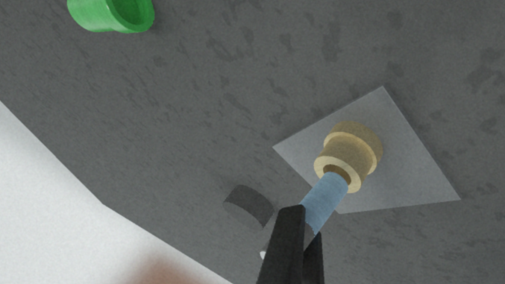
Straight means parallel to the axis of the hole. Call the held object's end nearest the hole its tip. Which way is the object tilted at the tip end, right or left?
Right
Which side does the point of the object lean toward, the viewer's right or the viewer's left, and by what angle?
The viewer's right, 6°
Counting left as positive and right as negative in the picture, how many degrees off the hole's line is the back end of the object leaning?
6°
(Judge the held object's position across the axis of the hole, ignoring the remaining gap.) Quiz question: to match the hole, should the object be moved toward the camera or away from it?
Toward it
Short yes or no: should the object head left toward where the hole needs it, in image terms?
Yes
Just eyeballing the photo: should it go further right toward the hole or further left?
It should go further left.
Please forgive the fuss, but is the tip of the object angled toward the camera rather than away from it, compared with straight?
No
